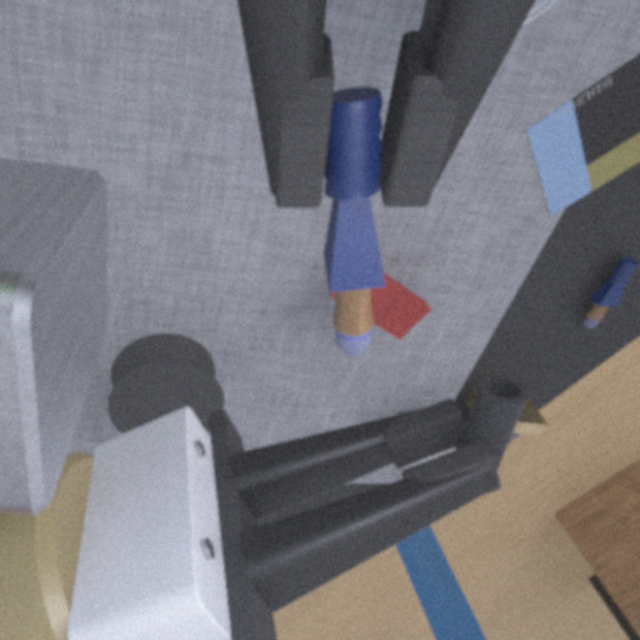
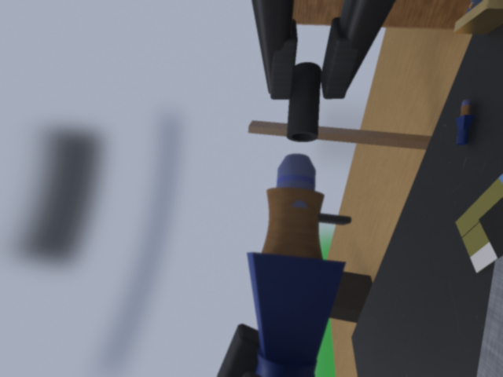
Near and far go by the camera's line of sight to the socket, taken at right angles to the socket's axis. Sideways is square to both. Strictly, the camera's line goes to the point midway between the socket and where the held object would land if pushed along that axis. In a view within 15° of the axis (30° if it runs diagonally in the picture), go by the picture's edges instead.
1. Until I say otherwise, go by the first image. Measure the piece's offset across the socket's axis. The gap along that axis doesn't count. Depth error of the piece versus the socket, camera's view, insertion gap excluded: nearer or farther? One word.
nearer
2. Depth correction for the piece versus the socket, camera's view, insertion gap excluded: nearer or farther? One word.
farther
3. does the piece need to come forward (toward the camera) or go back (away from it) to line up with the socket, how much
back, 22.7 mm
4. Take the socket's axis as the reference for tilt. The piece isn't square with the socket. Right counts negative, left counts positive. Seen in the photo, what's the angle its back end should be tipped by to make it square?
-6°
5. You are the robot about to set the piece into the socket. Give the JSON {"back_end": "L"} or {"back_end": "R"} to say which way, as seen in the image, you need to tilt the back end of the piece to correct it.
{"back_end": "R"}
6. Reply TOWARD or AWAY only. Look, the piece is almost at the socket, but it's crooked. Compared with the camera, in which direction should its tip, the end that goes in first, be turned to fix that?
TOWARD
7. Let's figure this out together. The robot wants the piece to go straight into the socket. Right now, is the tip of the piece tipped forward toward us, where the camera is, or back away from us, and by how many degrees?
Back away from us, 3 degrees.
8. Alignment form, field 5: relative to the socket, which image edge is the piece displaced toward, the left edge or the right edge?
Left edge
